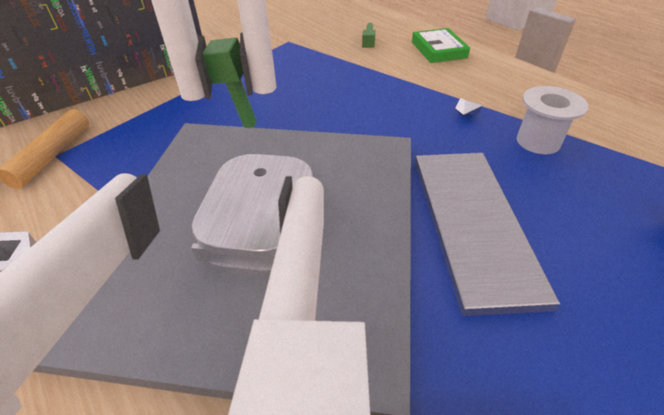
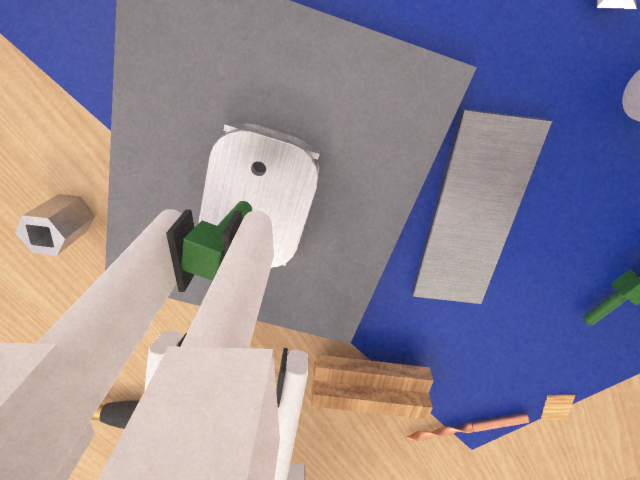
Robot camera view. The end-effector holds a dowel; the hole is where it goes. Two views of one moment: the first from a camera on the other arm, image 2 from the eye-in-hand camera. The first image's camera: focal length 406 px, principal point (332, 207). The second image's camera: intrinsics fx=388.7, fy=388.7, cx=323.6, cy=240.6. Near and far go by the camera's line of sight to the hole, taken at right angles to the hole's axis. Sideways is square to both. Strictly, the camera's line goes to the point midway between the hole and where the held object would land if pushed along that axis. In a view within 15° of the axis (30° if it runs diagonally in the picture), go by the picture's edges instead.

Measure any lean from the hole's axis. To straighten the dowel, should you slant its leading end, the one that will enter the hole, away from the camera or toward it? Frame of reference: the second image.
away
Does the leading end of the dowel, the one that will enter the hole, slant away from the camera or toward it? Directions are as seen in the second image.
toward
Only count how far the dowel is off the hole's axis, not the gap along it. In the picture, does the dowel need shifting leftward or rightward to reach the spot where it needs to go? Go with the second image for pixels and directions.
It needs shifting leftward.
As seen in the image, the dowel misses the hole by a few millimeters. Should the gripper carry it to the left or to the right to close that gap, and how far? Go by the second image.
To the left, 2.9 mm
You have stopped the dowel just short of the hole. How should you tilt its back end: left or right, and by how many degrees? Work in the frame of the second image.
Right, 7°
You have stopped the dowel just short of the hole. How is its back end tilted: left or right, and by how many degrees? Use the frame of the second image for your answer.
Left, 7°
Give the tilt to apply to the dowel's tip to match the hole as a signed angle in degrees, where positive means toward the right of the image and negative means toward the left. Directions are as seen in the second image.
-7°
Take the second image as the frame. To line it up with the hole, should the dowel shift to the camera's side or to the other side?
the camera's side
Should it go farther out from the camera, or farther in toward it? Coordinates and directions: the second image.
Farther in toward the camera, 4.7 mm.
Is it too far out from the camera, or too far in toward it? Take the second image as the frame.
Too far out from the camera, 4.7 mm.
